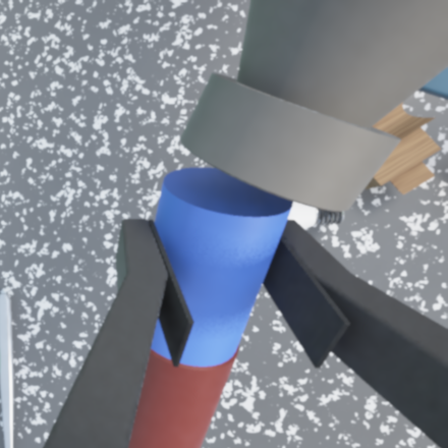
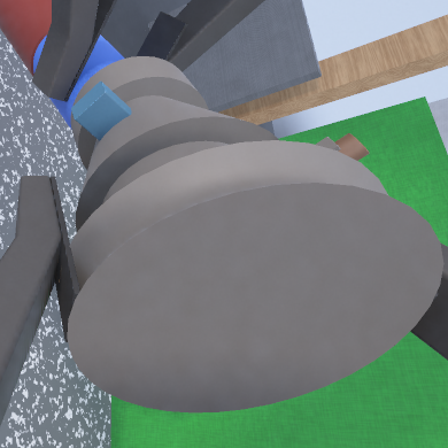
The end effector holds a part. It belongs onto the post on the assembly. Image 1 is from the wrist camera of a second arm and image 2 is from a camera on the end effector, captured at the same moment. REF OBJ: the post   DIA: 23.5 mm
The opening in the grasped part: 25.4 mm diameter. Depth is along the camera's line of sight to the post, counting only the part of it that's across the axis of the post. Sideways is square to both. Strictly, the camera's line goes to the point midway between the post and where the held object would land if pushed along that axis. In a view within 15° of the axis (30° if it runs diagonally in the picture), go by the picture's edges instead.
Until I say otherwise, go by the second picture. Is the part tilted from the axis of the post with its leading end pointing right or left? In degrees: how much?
7° right

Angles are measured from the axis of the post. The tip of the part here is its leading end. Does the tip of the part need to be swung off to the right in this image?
No.

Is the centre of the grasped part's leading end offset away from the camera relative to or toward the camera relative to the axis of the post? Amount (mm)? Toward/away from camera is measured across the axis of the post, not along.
4.3 mm toward

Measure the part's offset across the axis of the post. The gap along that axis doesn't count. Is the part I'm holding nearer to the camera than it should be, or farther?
It's nearer than it should be.

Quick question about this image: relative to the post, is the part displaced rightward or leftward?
It's displaced rightward.

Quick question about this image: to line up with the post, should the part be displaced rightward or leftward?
It should be displaced leftward.

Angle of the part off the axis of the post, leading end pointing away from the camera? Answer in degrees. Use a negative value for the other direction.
13

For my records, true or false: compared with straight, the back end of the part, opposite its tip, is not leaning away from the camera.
True
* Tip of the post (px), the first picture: x=225, y=189
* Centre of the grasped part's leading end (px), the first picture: x=259, y=170
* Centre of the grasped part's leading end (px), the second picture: x=130, y=113
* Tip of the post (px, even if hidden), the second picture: x=117, y=118
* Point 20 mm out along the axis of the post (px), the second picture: x=154, y=162
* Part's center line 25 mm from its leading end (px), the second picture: x=158, y=167
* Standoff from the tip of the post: 5.9 mm
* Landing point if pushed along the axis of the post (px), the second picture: x=119, y=101
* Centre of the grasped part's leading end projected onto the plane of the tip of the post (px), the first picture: x=249, y=199
